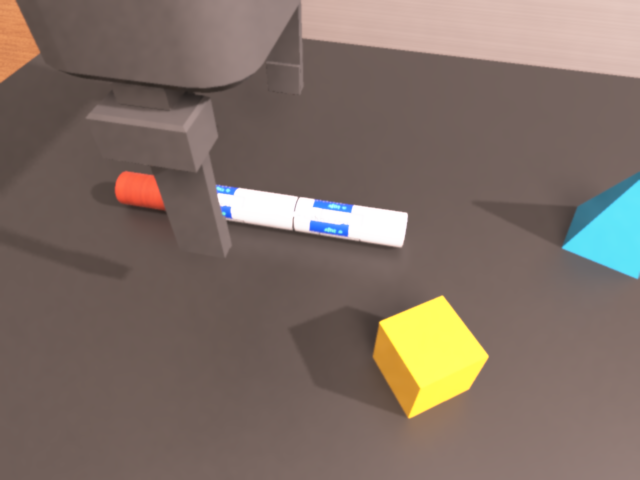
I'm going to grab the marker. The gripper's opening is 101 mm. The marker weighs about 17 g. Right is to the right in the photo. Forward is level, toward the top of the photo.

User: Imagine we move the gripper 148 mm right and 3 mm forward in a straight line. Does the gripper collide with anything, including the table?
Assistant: No.
